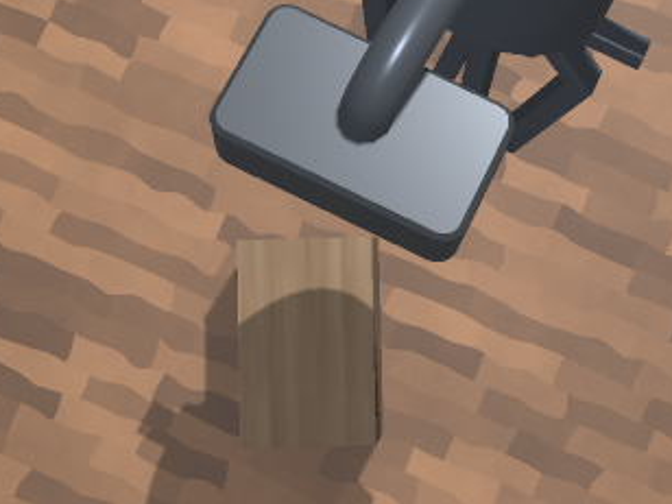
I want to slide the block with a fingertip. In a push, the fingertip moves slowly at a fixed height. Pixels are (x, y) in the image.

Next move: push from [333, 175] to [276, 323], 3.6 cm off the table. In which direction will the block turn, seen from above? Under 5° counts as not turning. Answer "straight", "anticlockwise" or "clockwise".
anticlockwise
